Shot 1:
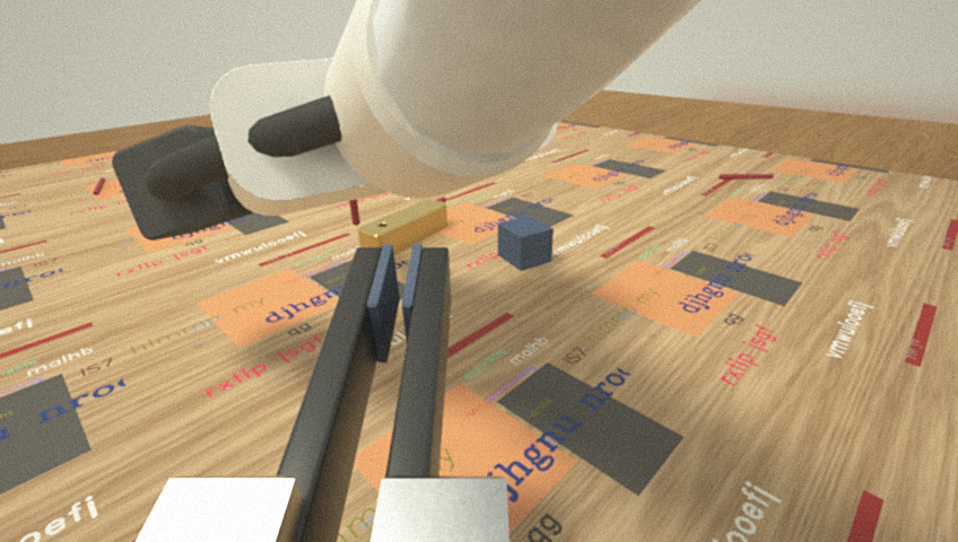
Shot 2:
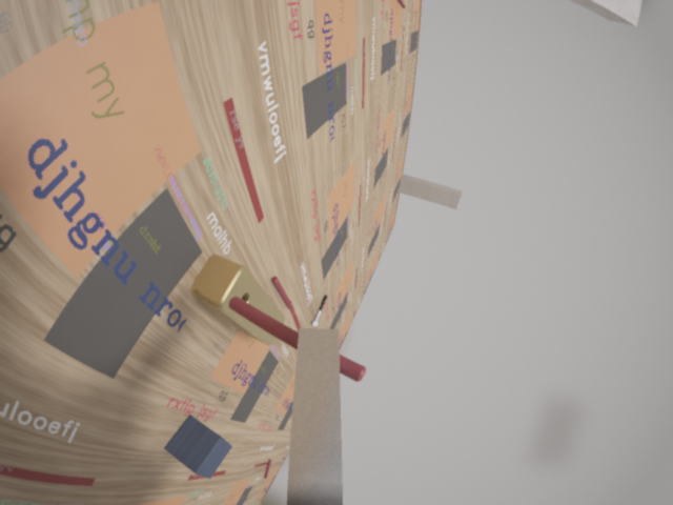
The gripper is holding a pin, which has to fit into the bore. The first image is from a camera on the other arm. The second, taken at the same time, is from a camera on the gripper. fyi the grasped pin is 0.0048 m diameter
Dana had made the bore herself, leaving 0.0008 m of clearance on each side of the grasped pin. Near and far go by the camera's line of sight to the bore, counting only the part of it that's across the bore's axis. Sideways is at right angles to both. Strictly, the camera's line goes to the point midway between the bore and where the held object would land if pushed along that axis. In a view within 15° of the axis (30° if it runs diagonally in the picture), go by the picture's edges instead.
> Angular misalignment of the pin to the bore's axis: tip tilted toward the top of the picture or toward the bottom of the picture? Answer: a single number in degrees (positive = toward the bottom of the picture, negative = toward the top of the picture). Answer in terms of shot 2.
-4.8
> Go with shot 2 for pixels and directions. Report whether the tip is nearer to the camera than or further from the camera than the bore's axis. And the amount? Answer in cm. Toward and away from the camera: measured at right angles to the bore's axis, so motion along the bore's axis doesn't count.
Nearer, 2.8 cm
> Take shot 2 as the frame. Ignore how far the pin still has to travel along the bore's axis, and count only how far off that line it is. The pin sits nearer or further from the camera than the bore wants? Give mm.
Nearer, 28 mm.
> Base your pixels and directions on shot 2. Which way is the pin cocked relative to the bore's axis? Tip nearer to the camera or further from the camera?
Further
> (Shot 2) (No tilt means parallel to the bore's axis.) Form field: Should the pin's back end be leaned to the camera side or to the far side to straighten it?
The back end should be leaned 4.4° to the far side.
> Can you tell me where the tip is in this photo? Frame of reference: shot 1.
(356, 224)
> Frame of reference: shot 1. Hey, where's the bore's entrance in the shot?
(382, 225)
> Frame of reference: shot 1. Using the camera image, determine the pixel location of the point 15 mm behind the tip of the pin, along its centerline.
(353, 202)
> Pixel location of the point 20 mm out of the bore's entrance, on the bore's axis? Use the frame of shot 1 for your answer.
(379, 196)
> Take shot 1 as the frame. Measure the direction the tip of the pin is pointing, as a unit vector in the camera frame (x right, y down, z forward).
[-0.02, 0.82, 0.57]
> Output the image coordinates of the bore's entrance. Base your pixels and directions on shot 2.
(245, 299)
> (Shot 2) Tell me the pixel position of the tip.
(232, 301)
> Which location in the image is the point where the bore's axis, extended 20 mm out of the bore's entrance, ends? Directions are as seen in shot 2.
(283, 317)
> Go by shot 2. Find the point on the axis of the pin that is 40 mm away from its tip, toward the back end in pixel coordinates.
(335, 361)
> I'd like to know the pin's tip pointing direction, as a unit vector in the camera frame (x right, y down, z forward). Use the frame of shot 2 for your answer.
[-0.87, -0.34, 0.36]
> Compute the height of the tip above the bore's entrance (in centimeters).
1.2 cm
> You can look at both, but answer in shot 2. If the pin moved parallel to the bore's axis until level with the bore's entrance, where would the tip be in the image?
(208, 289)
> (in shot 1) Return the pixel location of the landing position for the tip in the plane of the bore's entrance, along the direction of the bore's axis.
(359, 241)
